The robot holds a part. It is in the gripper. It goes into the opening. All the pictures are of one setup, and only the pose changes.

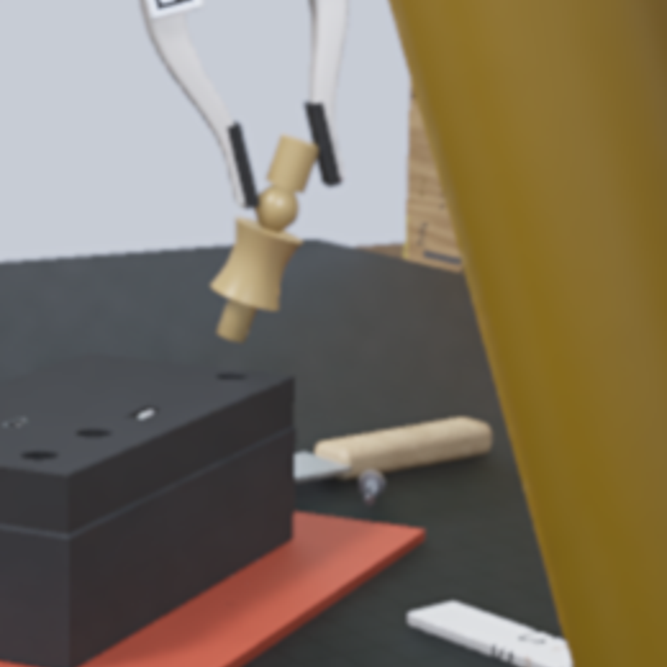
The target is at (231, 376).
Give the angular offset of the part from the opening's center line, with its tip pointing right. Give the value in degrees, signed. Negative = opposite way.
-19
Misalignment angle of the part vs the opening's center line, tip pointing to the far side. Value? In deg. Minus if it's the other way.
0
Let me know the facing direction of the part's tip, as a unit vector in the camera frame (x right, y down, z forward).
[-0.33, 0.92, 0.20]
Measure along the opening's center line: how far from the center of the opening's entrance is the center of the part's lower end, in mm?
12.3 mm

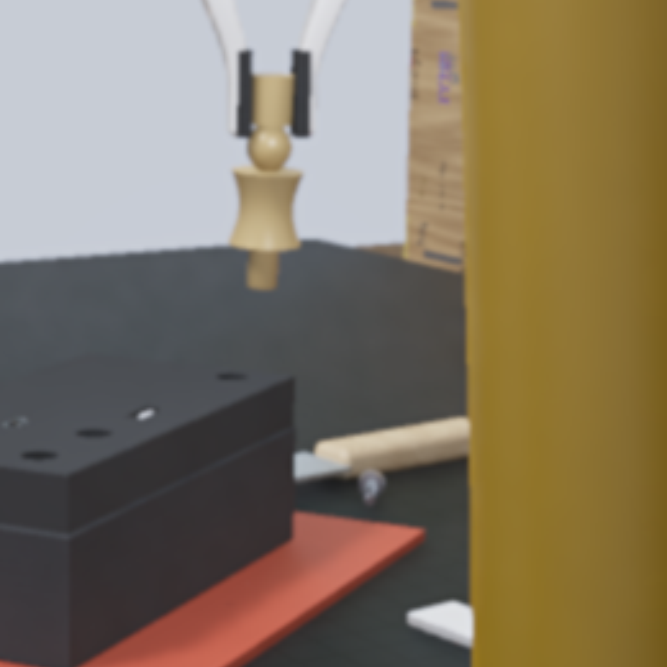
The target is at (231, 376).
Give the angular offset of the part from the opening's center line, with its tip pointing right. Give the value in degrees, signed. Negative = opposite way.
-2
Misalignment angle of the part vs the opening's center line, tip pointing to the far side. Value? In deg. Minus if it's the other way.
2
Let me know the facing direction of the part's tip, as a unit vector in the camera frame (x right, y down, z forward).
[-0.05, 0.97, 0.24]
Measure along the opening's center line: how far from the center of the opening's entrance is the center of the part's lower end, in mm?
30.2 mm

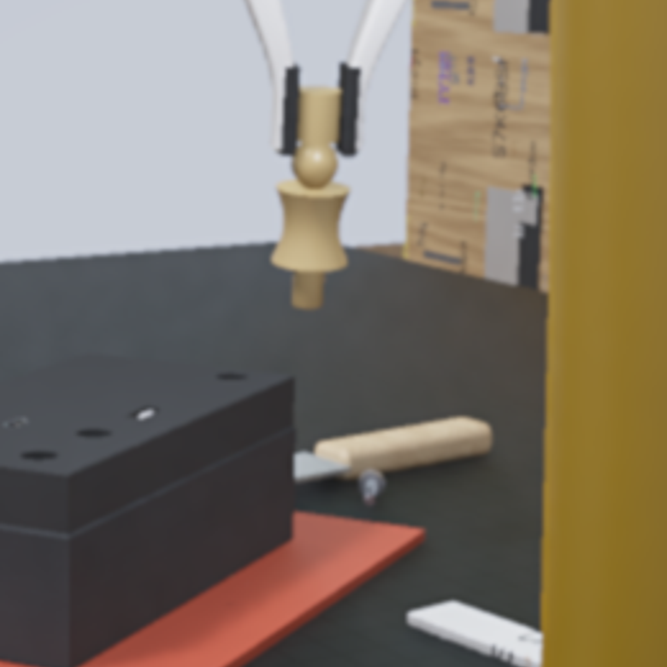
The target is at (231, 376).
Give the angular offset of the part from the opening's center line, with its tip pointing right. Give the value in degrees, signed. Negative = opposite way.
-2
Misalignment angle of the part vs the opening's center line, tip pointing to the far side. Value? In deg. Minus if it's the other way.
6
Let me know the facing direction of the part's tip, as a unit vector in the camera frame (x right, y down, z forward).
[-0.04, 0.95, 0.32]
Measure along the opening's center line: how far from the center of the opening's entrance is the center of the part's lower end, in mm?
28.0 mm

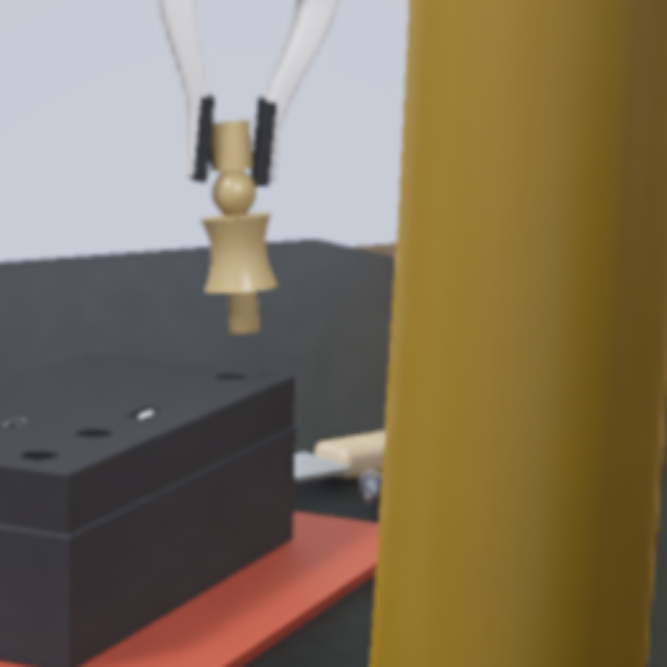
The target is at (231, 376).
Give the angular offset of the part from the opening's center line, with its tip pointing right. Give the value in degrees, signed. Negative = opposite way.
5
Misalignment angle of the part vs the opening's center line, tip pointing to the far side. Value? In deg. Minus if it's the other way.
-3
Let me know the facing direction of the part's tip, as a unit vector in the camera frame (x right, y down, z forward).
[0.08, 0.98, 0.15]
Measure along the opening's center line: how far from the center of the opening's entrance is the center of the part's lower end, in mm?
15.1 mm

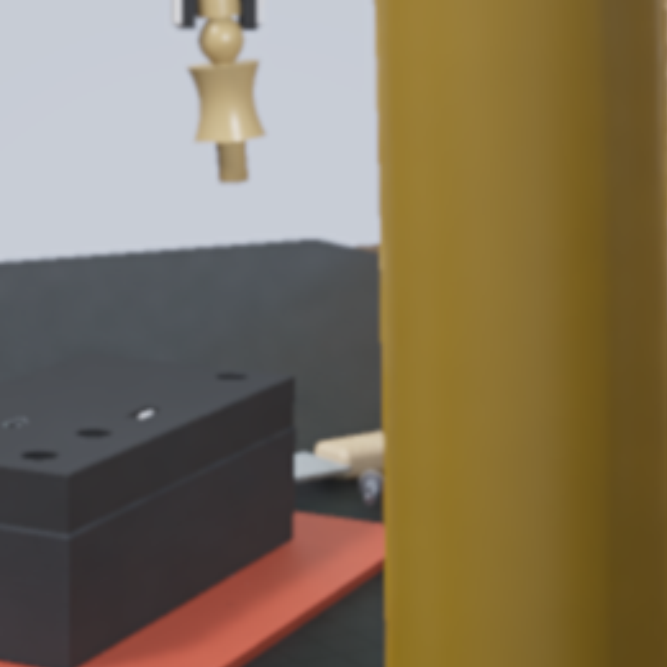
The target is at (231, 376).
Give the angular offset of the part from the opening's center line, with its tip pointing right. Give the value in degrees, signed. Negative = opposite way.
6
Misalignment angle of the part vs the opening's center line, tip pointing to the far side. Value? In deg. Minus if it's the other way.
1
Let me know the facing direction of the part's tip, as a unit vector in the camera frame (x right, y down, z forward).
[0.09, 0.97, 0.22]
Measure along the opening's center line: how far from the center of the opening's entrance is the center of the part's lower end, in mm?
63.7 mm

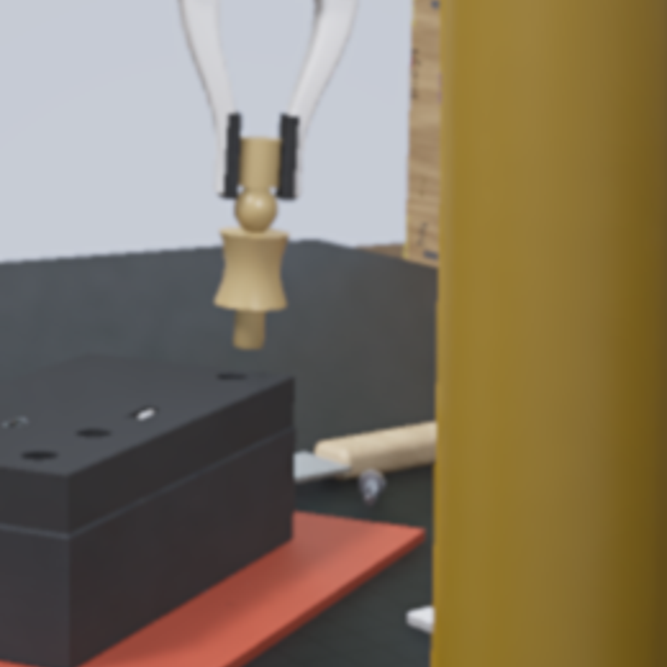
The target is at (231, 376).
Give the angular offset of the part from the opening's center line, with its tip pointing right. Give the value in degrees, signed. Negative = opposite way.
-2
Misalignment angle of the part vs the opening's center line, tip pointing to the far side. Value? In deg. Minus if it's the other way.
0
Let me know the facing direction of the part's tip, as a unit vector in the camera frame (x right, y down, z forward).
[-0.05, 0.98, 0.21]
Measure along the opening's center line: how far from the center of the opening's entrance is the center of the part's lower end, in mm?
9.7 mm

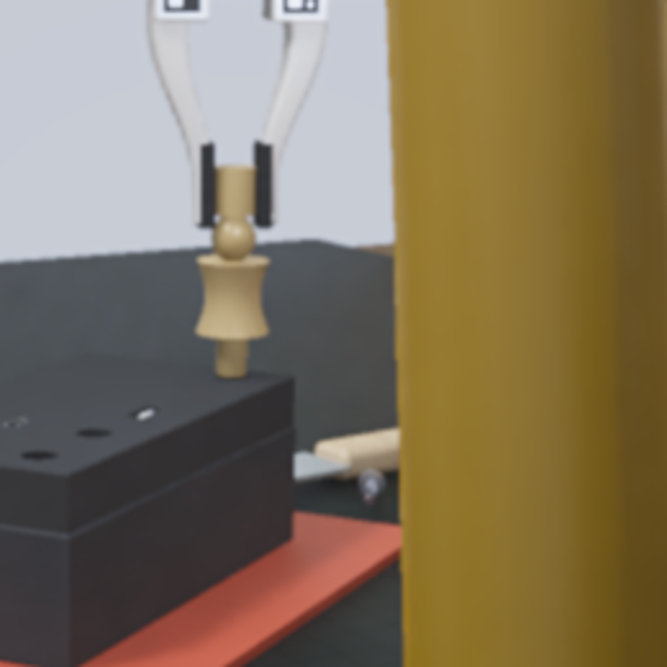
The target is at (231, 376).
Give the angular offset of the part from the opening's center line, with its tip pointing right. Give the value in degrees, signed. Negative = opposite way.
0
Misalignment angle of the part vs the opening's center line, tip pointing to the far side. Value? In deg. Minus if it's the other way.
0
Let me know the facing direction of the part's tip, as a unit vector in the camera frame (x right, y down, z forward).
[-0.01, 0.98, 0.21]
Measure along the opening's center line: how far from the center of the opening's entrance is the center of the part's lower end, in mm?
0.7 mm
